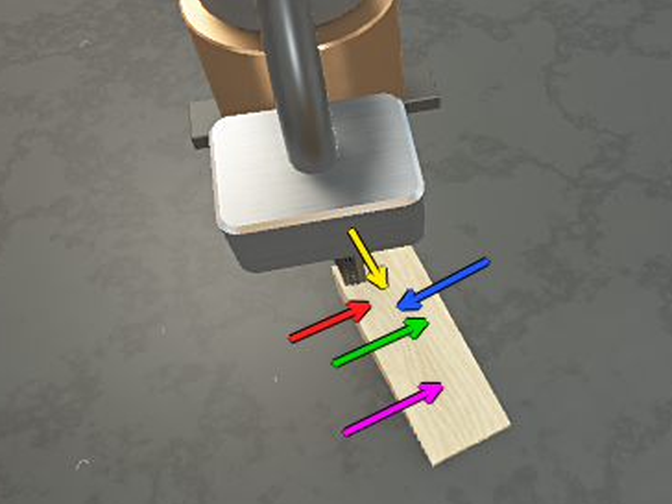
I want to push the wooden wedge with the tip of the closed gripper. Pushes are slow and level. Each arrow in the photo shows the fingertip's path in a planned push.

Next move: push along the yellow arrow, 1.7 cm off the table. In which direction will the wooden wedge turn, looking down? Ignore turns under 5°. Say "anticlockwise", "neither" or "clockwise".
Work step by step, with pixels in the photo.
The push goes from (351, 231) to (383, 285).
In the photo, it goes mostly down.
The center of mass is at (405, 326). Projected to the push's height, it's at (404, 317).
The push's line passes through the center of mass.
Pushing down, through the center of mass, slides it with almost no turn.
Answer: neither
